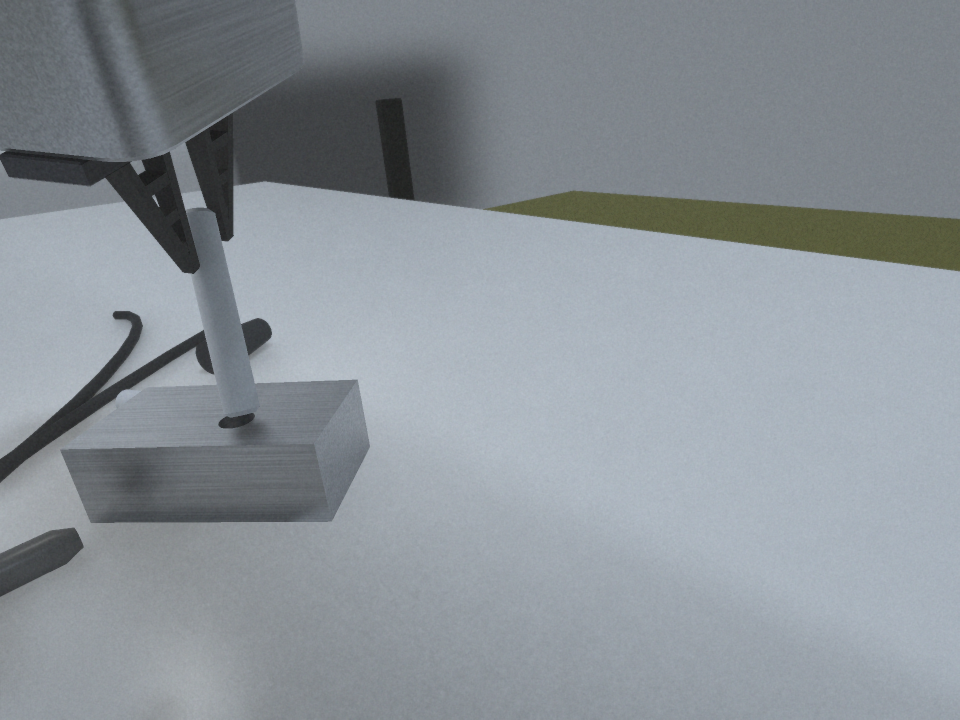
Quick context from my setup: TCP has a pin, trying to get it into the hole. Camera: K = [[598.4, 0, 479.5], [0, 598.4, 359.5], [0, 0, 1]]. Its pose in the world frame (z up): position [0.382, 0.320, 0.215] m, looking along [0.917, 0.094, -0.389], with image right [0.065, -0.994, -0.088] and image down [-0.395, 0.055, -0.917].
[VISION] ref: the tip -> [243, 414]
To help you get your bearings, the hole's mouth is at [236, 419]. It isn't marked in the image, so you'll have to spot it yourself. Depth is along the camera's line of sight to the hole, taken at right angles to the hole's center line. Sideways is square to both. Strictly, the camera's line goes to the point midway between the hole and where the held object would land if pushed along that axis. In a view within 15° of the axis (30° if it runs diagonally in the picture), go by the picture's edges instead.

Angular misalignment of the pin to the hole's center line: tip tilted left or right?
Left
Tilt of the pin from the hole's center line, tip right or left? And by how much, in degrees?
2° left
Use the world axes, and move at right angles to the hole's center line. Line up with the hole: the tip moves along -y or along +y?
+y
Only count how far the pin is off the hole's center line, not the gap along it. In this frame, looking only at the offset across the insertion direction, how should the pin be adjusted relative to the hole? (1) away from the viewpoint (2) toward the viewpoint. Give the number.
1
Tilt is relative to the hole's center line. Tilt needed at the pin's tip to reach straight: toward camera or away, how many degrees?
Away, 20°
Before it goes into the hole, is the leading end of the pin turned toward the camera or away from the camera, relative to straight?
toward
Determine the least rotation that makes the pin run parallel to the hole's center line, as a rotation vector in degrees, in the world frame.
[8, -18, 0]
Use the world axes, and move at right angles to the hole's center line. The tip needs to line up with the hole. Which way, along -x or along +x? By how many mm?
1.6 mm +x
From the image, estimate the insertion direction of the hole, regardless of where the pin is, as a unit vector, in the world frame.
[0.00, 0.00, -1.00]
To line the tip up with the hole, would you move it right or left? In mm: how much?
2.6 mm left
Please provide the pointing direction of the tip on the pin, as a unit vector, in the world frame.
[-0.31, -0.14, -0.94]
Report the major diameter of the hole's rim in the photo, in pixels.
38
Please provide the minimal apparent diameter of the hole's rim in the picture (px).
14
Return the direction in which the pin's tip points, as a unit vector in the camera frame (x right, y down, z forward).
[0.20, 0.98, 0.07]
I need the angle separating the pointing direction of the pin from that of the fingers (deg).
38
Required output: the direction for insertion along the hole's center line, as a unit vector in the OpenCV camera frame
[0.09, 0.92, 0.39]
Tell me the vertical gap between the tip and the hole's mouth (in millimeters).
3.0
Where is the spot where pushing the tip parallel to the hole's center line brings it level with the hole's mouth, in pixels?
[245, 421]
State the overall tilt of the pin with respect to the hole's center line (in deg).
20
